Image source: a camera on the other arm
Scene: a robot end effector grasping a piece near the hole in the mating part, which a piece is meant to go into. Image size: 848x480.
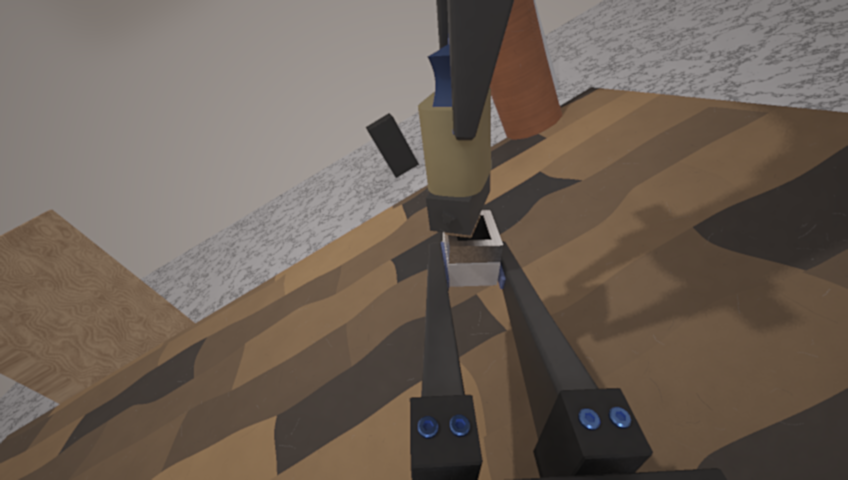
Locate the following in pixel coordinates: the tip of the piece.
(463, 225)
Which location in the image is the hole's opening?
(471, 227)
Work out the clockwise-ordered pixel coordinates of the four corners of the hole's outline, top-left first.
(453, 216), (482, 215), (490, 239), (458, 240)
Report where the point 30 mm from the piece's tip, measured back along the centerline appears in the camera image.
(459, 164)
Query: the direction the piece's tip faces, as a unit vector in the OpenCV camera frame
[0.11, 0.81, 0.58]
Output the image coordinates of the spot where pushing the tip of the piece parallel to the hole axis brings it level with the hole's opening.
(463, 229)
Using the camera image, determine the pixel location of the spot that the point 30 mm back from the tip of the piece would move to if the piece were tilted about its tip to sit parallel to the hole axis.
(467, 163)
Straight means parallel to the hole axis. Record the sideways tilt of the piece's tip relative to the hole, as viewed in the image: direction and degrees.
Right, 6°
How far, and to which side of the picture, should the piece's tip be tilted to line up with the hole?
6° to the left
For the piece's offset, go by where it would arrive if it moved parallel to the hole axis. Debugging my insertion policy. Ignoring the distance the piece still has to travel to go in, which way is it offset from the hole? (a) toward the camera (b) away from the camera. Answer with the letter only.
a
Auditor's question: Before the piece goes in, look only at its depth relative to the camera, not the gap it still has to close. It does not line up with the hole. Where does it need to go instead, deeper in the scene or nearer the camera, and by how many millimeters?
Deeper in the scene, 2 mm
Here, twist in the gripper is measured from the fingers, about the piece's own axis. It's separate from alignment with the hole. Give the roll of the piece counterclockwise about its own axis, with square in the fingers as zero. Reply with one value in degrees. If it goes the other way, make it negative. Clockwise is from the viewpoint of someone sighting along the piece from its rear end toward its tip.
-23
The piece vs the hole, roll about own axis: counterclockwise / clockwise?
clockwise
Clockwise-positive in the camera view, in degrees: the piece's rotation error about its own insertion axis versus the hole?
23°
